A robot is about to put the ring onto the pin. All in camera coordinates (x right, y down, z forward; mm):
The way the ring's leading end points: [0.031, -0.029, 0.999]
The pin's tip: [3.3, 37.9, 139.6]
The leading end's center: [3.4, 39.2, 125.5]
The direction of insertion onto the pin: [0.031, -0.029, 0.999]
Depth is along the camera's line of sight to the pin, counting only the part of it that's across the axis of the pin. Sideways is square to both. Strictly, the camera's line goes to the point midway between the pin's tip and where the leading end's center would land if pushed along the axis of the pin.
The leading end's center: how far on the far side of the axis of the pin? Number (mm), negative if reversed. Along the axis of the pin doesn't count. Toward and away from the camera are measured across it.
0.8
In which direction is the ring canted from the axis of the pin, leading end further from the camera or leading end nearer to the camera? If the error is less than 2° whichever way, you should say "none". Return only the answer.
none
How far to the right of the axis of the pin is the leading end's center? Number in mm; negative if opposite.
0.6
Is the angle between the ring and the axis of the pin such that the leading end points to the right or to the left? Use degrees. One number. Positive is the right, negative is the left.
0
